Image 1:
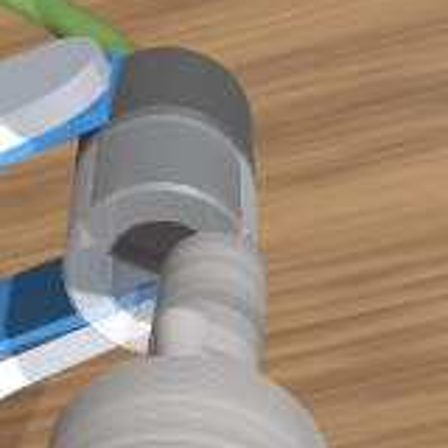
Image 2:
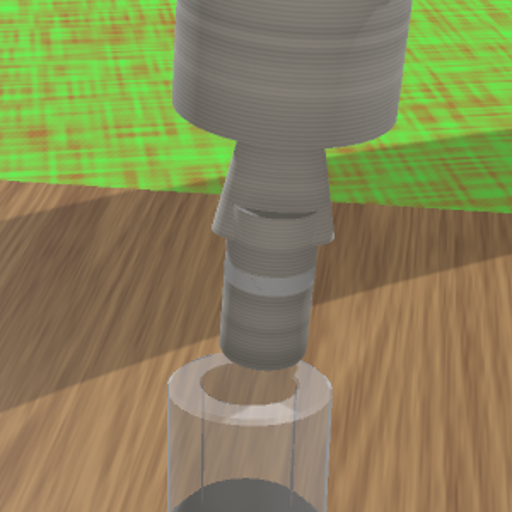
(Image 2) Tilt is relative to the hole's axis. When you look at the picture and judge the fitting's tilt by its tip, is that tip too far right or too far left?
The tip is too far left.

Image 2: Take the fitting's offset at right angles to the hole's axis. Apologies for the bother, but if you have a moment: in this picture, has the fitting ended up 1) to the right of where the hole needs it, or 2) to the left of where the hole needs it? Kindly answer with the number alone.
1

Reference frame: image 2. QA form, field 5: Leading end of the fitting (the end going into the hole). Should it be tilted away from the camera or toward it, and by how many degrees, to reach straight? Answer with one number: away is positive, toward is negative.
-6°

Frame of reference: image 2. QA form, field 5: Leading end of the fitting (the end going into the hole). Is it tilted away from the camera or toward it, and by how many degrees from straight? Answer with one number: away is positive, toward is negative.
6°

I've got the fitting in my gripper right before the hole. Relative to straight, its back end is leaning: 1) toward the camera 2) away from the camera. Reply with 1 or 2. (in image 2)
1

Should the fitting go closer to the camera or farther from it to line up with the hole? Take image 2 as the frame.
Closer

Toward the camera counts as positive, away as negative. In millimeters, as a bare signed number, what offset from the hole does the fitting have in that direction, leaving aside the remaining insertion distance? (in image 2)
-3.8
